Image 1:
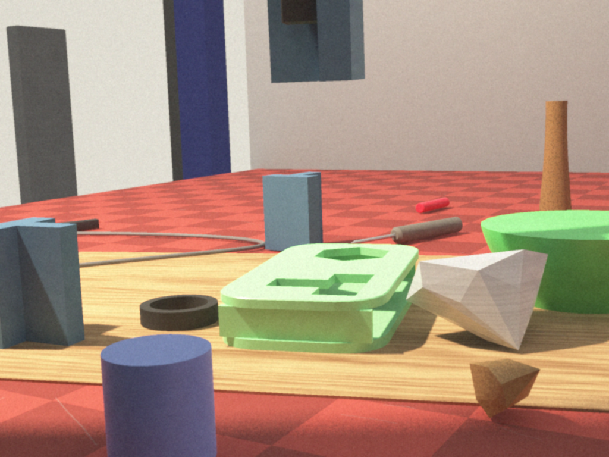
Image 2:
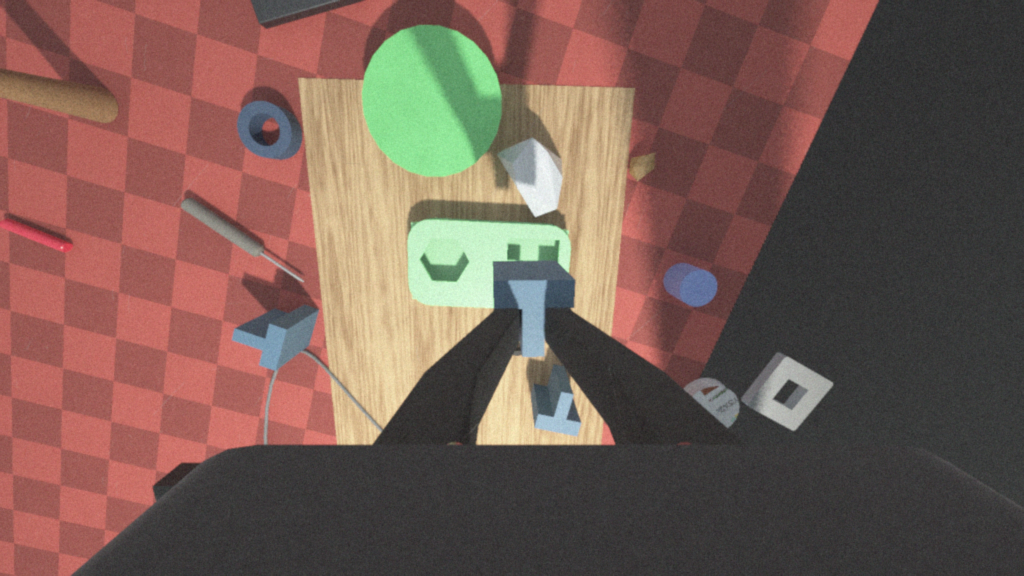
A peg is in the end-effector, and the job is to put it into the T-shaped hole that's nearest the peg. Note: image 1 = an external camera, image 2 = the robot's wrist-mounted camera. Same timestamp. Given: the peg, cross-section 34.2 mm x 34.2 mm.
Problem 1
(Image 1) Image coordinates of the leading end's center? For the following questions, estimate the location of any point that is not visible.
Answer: [316, 81]

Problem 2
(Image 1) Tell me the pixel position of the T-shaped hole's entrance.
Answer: [317, 283]

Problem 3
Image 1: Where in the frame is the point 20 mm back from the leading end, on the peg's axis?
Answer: [314, 29]

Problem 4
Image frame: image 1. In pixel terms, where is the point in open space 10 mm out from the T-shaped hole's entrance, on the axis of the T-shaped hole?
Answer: [316, 258]

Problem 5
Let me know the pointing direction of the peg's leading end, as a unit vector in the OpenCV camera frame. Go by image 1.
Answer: [0.04, 0.98, 0.18]

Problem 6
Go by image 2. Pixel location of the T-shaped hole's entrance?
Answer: [532, 264]

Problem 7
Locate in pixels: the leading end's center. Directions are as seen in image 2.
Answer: [524, 291]

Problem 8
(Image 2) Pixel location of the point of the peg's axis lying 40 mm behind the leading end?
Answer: [532, 314]

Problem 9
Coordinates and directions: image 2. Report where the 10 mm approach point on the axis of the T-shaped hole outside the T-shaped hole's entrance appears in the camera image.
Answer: [533, 267]

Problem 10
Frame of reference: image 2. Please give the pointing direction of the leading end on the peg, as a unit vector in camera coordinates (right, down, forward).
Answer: [-0.05, -0.25, 0.97]

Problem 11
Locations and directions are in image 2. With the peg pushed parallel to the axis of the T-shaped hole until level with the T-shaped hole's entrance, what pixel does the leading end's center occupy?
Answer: [519, 264]

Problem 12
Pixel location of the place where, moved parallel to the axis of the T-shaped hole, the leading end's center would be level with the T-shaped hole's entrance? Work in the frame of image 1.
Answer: [322, 278]

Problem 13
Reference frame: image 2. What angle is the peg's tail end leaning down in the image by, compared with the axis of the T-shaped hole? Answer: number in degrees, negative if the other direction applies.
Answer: 0

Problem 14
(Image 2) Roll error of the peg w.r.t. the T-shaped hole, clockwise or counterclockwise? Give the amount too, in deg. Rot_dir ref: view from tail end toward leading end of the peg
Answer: Counterclockwise, 3°

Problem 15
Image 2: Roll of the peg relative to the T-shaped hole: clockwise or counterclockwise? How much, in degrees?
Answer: Counterclockwise, 3°

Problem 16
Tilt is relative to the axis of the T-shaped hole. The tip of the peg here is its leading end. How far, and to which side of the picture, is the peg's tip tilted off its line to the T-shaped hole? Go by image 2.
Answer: 2° to the left

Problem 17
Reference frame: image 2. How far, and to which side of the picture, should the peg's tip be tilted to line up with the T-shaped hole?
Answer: 2° to the right
